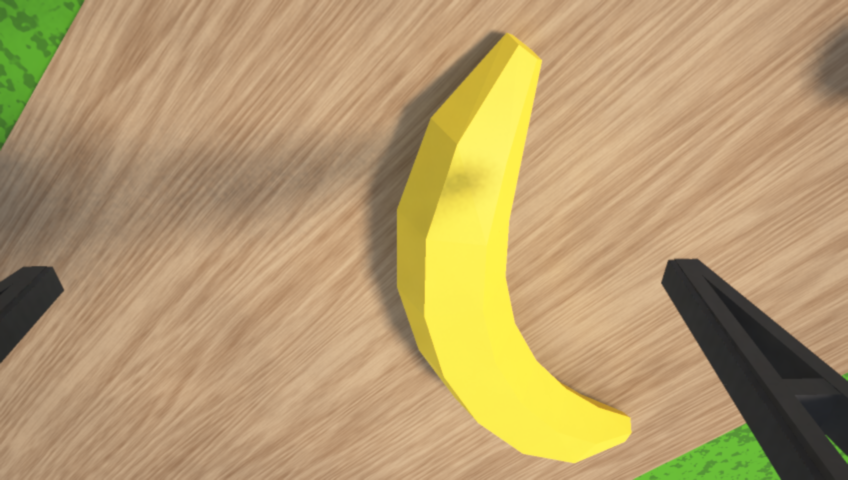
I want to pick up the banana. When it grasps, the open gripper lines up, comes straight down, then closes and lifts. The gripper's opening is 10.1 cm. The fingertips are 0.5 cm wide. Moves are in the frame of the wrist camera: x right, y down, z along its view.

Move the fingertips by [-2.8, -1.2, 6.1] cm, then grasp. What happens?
A finger hits the banana on the way in.

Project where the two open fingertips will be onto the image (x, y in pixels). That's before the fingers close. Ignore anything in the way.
[108, 219] and [466, 215]

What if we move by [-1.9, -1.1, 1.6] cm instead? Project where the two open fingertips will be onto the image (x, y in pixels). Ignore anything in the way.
[22, 215] and [533, 209]

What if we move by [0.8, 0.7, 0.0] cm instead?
[106, 320] and [710, 313]

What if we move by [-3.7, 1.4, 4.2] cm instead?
[27, 324] and [438, 319]

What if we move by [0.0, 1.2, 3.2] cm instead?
[157, 322] and [599, 316]
